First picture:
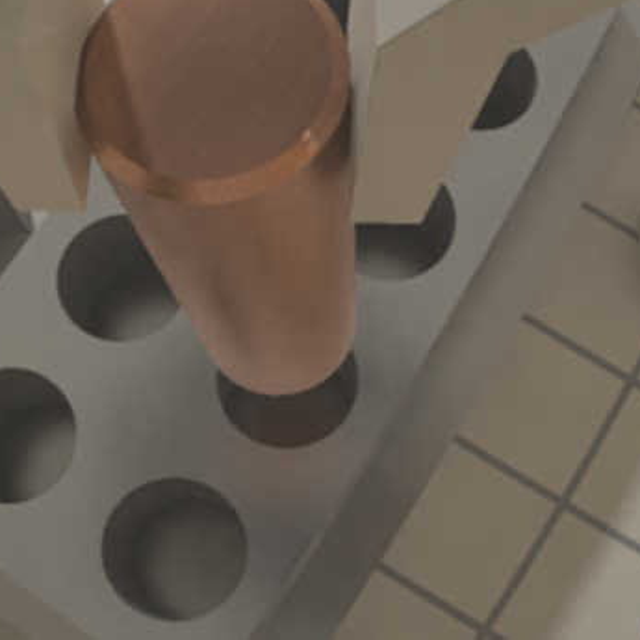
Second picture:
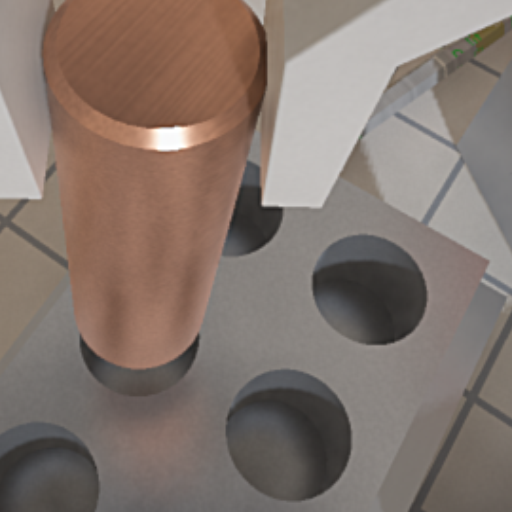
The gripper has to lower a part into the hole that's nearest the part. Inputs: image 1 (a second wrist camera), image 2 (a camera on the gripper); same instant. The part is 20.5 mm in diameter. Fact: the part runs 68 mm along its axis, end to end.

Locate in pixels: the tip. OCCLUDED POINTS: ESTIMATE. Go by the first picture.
[279, 321]
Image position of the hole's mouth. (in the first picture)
[287, 378]
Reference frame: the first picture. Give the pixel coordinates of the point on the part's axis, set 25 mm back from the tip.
[262, 260]
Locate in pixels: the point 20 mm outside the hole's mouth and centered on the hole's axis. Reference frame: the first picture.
[283, 343]
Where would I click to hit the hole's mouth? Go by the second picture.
[139, 335]
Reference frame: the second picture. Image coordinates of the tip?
[139, 306]
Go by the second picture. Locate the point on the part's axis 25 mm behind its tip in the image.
[144, 241]
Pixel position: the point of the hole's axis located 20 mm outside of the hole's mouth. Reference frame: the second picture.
[137, 299]
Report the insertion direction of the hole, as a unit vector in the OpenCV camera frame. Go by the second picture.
[-0.03, 0.50, 0.87]
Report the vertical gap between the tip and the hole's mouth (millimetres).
23.2
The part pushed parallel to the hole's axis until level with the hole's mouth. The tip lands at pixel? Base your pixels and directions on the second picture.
[141, 346]
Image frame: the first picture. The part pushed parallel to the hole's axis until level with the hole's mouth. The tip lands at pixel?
[284, 364]
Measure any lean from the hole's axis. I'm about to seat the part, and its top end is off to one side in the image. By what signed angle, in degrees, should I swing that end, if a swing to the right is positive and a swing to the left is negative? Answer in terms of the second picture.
-3°
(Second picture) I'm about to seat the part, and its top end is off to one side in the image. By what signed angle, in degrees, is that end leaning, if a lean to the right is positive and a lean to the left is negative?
3°
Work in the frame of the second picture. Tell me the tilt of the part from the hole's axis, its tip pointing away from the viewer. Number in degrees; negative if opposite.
-1
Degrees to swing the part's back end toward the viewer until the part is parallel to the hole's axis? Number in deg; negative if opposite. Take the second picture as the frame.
1
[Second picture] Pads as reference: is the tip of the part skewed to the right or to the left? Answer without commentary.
Left
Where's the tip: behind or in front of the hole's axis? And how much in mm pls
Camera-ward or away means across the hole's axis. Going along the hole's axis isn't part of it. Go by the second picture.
2.2 mm in front
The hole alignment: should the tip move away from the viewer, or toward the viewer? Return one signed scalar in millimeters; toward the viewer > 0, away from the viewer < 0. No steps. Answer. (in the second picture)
-2.2
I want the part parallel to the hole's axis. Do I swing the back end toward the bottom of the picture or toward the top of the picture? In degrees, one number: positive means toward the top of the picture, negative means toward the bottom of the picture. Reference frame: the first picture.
1
